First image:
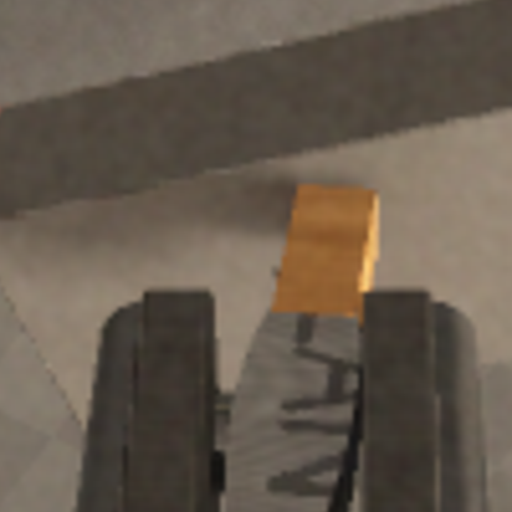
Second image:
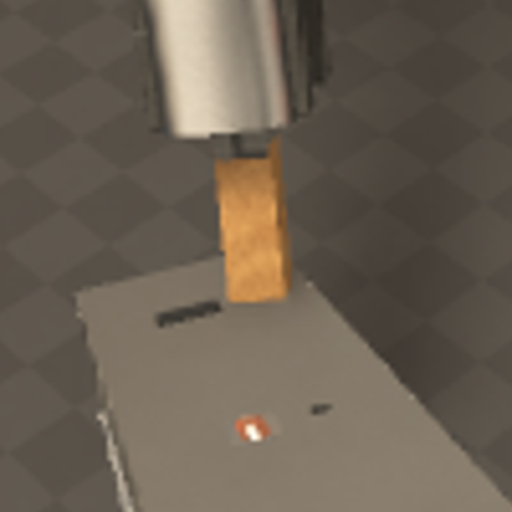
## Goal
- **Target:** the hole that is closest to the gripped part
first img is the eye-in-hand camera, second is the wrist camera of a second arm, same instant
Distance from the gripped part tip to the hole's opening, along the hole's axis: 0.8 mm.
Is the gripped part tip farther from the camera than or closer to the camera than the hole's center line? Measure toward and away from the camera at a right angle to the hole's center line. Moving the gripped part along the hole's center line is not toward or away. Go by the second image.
closer

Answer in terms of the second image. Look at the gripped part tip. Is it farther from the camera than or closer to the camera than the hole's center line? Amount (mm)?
closer, 3.4 mm

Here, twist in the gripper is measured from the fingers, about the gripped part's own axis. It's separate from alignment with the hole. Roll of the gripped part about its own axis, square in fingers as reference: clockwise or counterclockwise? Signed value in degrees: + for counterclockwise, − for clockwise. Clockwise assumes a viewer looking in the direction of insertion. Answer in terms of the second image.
0

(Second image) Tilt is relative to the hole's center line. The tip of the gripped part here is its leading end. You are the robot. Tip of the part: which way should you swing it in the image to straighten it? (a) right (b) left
a

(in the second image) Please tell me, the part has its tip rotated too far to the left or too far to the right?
Too far to the left.

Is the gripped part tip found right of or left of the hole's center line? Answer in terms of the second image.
right

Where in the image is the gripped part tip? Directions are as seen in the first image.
(337, 217)

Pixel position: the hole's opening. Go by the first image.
(327, 293)

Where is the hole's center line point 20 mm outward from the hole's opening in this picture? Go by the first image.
(307, 449)

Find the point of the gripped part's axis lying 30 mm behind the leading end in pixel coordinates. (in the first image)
(297, 429)

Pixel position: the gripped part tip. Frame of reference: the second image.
(261, 294)

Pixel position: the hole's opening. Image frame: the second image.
(187, 312)

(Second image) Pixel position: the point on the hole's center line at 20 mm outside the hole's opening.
(151, 158)

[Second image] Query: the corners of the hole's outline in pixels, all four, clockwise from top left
(154, 314), (214, 299), (221, 311), (160, 326)

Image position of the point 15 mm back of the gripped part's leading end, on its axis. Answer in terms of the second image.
(249, 176)

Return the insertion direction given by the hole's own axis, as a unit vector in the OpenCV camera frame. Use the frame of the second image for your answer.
[0.20, 0.96, 0.20]

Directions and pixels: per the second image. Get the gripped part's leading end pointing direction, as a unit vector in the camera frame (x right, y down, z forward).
[0.08, 0.98, 0.20]

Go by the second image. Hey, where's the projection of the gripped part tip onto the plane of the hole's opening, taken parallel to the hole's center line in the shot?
(263, 301)

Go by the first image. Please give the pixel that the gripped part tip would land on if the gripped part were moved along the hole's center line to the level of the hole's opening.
(338, 211)
